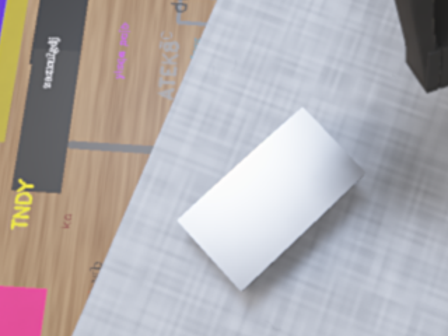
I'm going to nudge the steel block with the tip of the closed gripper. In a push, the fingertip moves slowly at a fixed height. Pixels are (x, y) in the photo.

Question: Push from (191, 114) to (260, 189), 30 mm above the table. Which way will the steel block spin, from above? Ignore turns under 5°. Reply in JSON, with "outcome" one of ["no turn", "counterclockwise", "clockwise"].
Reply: {"outcome": "no turn"}
